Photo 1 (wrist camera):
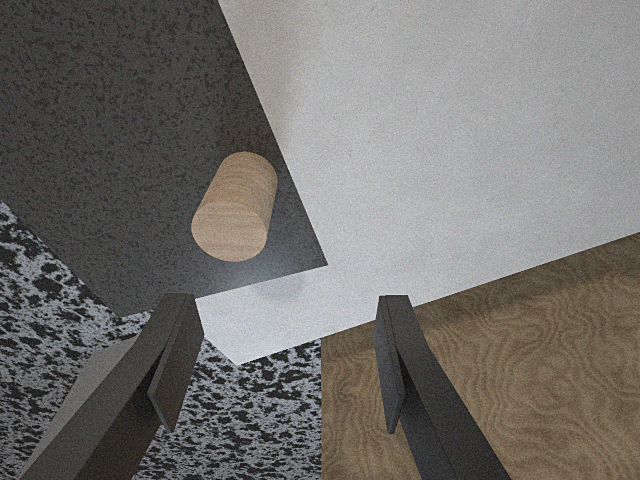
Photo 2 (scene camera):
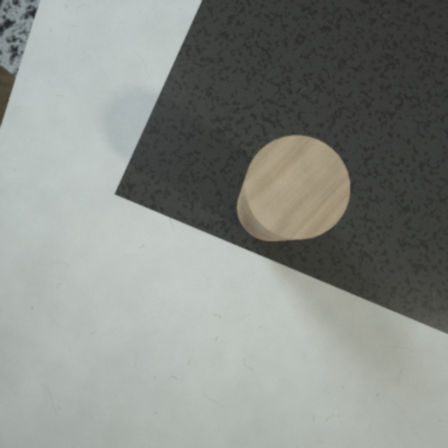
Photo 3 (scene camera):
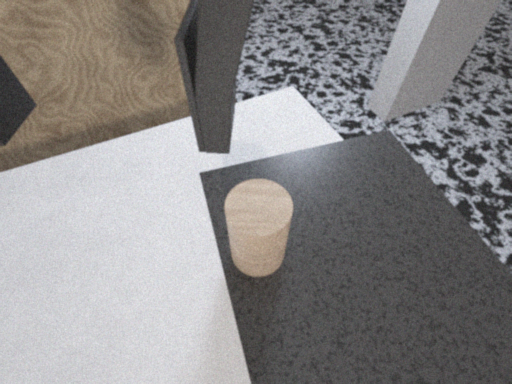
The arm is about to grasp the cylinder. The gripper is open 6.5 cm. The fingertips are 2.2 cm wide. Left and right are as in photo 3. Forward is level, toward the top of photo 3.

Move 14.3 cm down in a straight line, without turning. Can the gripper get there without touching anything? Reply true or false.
true
